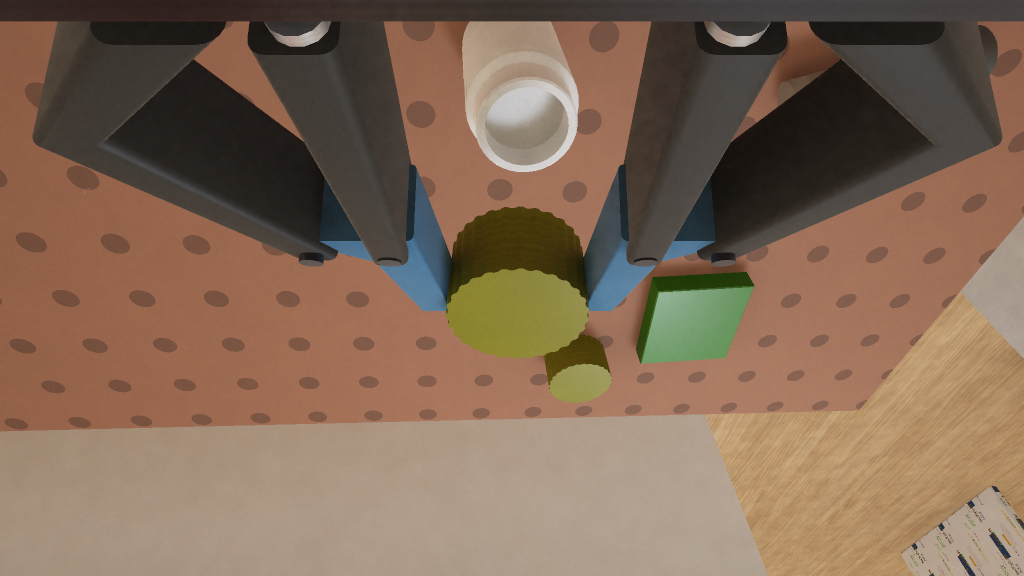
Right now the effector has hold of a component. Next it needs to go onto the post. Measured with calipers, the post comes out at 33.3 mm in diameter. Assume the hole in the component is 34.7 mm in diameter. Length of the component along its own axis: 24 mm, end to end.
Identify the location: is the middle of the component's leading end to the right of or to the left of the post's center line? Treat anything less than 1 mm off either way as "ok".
Left
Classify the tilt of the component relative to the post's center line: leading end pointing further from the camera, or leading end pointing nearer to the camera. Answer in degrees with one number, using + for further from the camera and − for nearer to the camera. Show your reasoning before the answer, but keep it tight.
Leading end at (517, 256)
20 mm back along its center line: (517, 307)
If it were straight, that would be at (524, 302)
The difference has a component of 4.0 px further from the camera
At about 2.54 px/mm, that's 4.0 / 2.54 = 1.6 mm
Its back end leans asin(1.6 / 20) = 5° that way, so its leading end points nearer to the camera
Answer: -5
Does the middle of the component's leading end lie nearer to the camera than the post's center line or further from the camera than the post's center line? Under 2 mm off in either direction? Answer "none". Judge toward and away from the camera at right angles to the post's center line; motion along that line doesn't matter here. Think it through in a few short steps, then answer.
Leading end at (517, 256), post at (526, 128)
Gap along the axis ≈ 36.6 mm
Pushed straight on, it lands at (507, 189)
Its miss has a component of 56.5 px further from the camera
Scale that way ≈ 2.62 px/mm
Offset = 56.5 / 2.62 = 21.6 mm
Answer: Further
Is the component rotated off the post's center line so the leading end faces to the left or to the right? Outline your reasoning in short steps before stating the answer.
Leading end at (517, 256)
20 mm back along its center line: (517, 307)
If it were straight, that would be at (524, 302)
The difference has a component of 7.5 px to the left
At about 3.58 px/mm, that's 7.5 / 3.58 = 2.1 mm
Its back end leans asin(2.1 / 20) = 6° that way, so its leading end points to the right
Answer: Right
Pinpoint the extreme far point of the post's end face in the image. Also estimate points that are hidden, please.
(533, 170)
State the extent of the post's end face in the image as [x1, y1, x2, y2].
[477, 79, 575, 171]
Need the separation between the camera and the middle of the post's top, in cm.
19.2 cm
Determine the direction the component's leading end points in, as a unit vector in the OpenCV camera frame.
[0.00, -0.75, 0.66]
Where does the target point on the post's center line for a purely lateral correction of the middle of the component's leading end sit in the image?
(540, 191)
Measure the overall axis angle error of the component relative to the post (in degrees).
8
